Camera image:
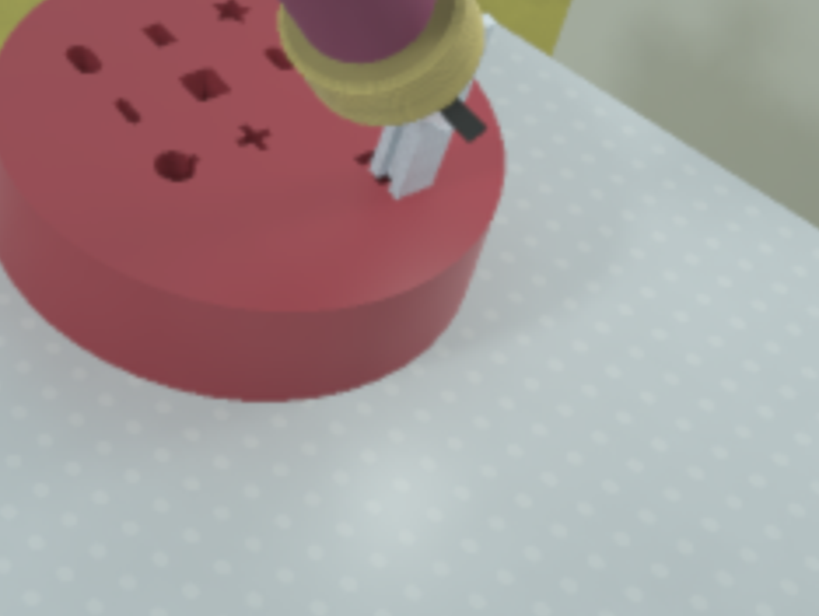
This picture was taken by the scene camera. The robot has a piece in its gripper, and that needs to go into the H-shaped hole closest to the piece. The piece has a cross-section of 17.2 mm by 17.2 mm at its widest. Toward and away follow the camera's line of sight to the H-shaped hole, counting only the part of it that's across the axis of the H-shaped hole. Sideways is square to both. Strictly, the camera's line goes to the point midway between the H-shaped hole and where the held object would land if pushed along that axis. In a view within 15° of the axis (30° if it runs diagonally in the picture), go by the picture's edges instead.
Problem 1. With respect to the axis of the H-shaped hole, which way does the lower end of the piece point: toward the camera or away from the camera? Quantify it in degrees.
away, 4 degrees
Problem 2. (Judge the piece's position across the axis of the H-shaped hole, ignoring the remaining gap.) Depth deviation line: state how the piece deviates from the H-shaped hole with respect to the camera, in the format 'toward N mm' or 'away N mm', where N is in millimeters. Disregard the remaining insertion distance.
toward 6.6 mm
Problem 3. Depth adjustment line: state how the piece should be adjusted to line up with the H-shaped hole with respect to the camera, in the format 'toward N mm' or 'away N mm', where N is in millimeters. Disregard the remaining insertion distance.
away 6.6 mm
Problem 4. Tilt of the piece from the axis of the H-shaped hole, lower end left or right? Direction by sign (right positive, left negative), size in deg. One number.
-3
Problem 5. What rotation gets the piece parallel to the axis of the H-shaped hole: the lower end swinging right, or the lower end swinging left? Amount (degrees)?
right, 3 degrees
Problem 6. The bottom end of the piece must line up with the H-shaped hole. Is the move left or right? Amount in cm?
left, 0.73 cm
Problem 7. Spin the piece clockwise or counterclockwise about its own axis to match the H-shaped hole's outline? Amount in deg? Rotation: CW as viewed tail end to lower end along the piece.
Hard to tell from this view: somewhere between 20 degrees clockwise and 9 degrees counterclockwise. A closer look or another angle would help.
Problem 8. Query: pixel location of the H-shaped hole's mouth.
(384, 164)
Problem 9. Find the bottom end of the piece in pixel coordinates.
(400, 176)
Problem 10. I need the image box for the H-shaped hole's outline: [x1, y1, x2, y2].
[354, 145, 413, 184]
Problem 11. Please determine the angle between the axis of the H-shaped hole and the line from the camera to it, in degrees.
47 degrees
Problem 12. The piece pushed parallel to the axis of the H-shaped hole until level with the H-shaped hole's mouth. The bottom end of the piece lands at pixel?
(399, 180)
